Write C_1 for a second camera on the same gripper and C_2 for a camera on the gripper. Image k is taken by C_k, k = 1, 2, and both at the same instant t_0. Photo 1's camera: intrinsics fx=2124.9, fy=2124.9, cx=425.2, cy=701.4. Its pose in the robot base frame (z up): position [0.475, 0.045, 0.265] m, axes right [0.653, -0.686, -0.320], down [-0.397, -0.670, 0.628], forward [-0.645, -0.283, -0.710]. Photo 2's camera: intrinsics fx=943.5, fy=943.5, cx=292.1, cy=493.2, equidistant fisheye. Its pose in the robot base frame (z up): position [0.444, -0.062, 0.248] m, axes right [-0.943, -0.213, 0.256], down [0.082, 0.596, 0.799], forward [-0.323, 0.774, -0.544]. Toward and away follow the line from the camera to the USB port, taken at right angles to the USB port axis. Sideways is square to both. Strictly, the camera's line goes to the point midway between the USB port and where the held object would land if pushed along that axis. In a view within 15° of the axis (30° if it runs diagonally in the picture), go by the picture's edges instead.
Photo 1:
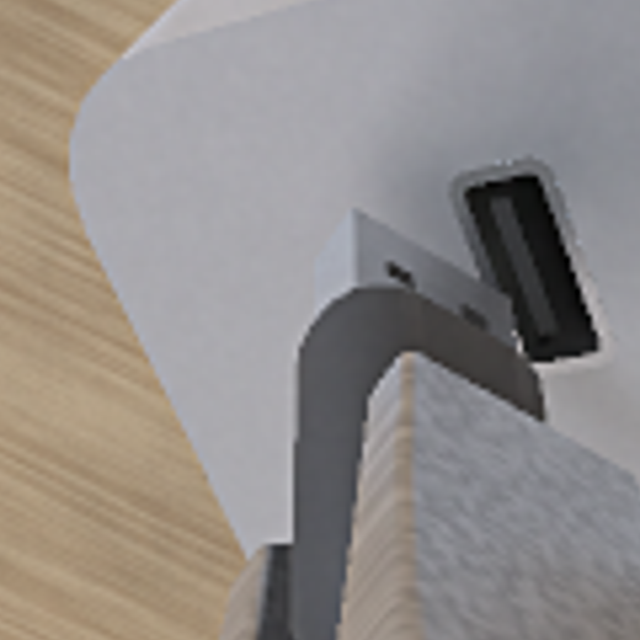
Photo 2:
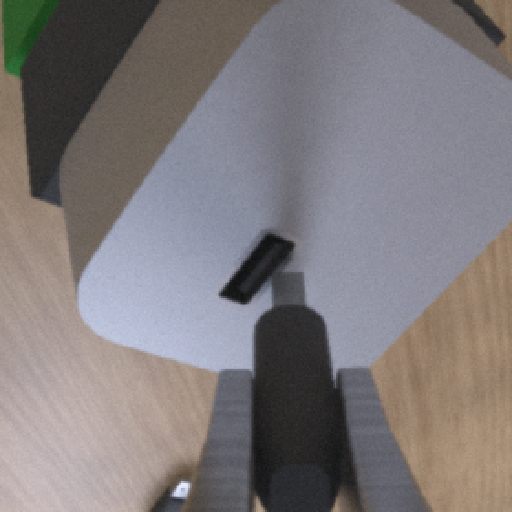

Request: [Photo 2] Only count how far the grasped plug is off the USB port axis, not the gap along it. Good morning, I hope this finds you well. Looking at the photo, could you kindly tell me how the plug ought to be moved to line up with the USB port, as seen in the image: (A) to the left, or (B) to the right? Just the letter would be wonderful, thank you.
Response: A
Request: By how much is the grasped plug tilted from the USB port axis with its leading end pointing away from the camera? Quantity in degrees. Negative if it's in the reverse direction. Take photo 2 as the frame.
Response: +19
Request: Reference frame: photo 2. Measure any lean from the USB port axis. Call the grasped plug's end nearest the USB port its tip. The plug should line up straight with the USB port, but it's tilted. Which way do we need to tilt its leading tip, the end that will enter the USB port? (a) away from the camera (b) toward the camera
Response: b
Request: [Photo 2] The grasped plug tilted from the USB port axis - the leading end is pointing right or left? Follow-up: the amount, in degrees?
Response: 8° right
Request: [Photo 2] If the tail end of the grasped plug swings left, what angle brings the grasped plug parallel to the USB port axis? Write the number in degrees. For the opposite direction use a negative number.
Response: -8
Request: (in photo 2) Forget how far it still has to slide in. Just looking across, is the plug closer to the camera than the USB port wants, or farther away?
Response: farther away
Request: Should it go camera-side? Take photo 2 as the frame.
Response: Yes.
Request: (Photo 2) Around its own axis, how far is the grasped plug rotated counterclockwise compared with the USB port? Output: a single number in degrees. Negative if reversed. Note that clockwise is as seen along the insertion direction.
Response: +35
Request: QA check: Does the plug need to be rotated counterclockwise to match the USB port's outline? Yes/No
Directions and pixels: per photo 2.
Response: No
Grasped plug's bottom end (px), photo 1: [414, 279]
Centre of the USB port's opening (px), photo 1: [533, 271]
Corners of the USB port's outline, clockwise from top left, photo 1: [460, 188], [538, 170], [604, 351], [529, 365]
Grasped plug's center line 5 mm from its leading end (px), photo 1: [416, 318]
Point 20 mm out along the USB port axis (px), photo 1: [432, 443]
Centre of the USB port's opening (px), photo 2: [256, 269]
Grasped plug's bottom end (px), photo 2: [287, 309]
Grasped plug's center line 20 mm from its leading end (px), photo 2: [292, 384]
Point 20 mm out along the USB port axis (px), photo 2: [293, 372]
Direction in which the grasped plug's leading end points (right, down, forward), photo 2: [-0.03, -0.63, 0.77]
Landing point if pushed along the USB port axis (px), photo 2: [282, 294]
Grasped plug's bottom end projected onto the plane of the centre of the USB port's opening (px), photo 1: [429, 256]
